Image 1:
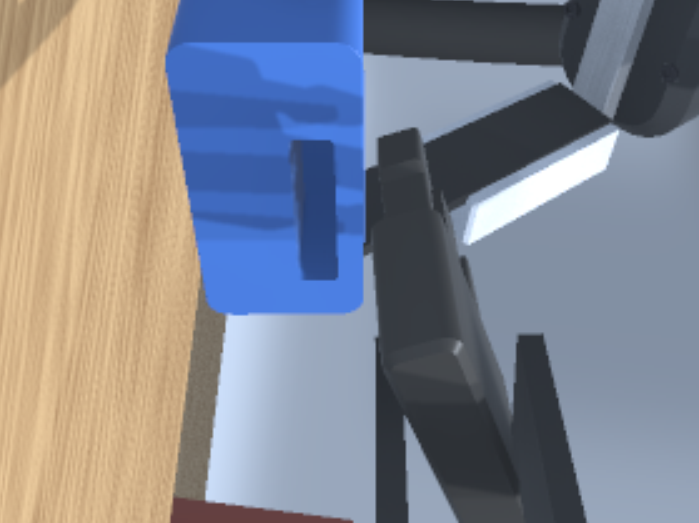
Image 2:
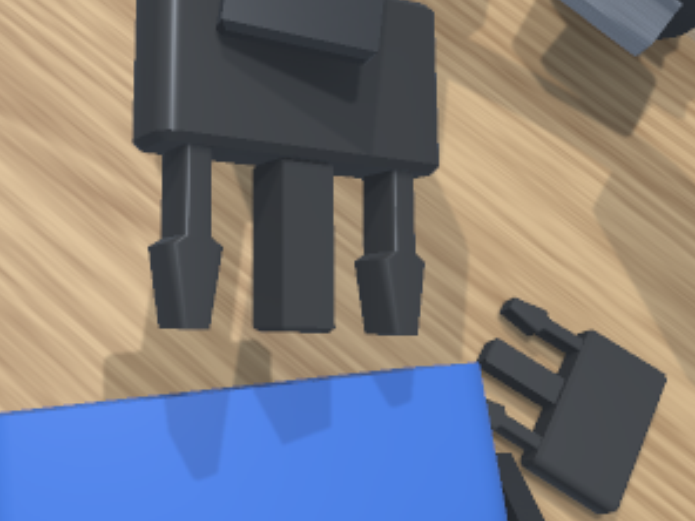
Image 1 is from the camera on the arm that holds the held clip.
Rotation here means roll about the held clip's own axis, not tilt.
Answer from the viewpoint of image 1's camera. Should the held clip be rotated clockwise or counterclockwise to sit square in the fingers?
clockwise
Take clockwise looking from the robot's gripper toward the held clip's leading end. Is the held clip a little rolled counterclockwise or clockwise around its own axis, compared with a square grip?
counterclockwise
